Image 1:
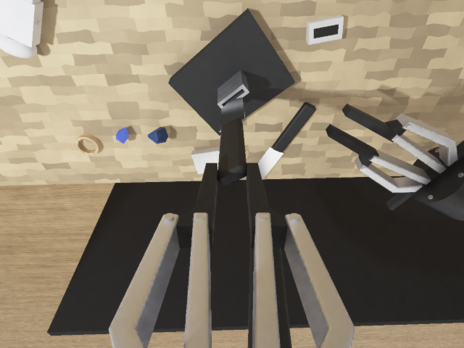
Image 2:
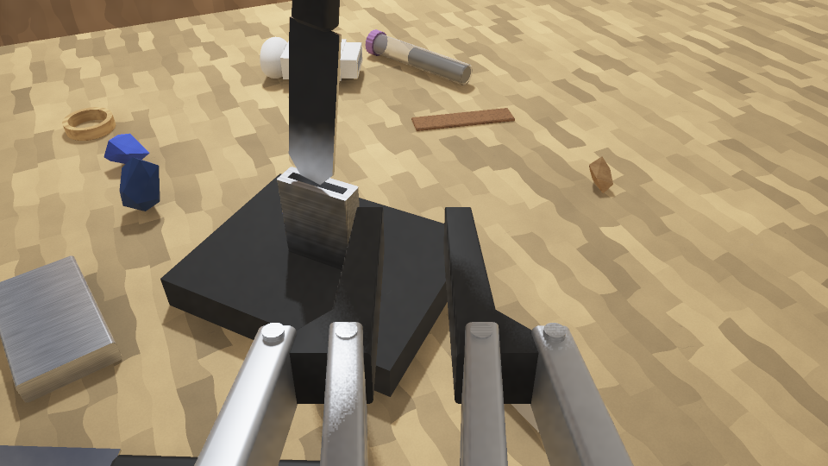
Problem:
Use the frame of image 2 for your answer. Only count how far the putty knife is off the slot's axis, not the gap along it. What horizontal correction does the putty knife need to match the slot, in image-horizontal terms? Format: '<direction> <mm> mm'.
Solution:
right 3 mm

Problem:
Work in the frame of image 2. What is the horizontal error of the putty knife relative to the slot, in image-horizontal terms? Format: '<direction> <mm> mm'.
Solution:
left 3 mm

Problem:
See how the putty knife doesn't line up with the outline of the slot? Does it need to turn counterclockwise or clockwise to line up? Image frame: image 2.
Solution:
counterclockwise

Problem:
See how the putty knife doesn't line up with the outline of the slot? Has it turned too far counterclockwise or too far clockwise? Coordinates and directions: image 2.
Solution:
clockwise

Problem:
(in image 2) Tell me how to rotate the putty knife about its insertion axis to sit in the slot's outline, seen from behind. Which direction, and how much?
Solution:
Counterclockwise, 10 degrees

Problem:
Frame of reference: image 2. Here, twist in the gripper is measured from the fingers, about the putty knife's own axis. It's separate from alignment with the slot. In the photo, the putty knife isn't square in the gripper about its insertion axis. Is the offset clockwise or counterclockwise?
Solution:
Counterclockwise

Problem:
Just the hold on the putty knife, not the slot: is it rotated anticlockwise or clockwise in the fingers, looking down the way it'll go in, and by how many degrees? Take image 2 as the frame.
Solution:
Anticlockwise, 29°

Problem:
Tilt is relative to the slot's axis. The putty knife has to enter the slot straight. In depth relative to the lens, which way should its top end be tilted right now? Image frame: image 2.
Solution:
Toward the lens

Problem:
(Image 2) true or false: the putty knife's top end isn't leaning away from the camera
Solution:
false

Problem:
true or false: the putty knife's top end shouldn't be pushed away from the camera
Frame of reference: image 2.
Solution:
true

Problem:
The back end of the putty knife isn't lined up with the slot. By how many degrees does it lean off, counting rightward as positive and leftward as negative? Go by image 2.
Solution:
+7°

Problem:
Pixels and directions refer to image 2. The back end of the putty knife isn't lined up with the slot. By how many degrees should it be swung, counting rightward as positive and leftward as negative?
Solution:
-7°
